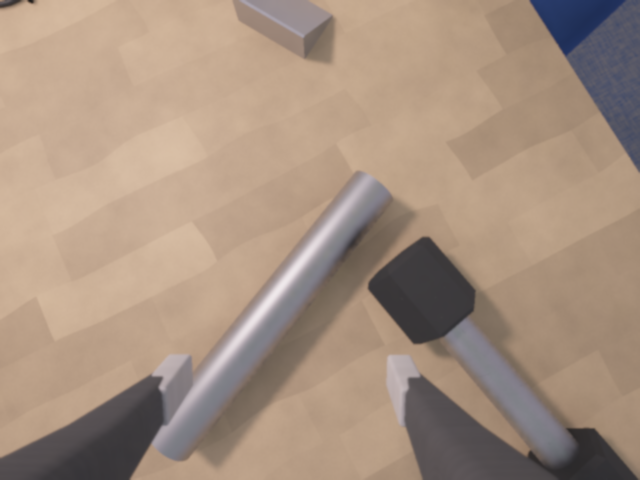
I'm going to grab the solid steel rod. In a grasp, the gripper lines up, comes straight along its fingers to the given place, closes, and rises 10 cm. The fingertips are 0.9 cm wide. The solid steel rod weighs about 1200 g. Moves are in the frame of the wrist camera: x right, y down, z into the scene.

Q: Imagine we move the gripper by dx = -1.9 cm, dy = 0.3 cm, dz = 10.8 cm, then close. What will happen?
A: It slips out of the fingers as they lift.

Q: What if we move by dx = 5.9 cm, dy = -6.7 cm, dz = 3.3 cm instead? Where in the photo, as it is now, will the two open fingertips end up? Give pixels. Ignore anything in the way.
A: (357, 184) and (512, 184)

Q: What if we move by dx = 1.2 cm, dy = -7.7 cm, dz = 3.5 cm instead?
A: (247, 161) and (399, 161)

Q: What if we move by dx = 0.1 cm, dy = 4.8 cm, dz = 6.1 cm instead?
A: (235, 427) and (367, 427)

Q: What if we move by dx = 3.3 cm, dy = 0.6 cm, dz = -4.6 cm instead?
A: (276, 468) and (575, 469)

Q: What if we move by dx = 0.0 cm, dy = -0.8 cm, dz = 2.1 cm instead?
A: (210, 331) and (377, 332)

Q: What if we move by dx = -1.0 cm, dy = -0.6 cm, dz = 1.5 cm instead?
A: (181, 339) and (354, 340)

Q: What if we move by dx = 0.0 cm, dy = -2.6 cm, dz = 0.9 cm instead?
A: (201, 290) and (382, 291)

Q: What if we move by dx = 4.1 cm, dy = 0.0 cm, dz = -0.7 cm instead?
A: (314, 377) and (518, 378)
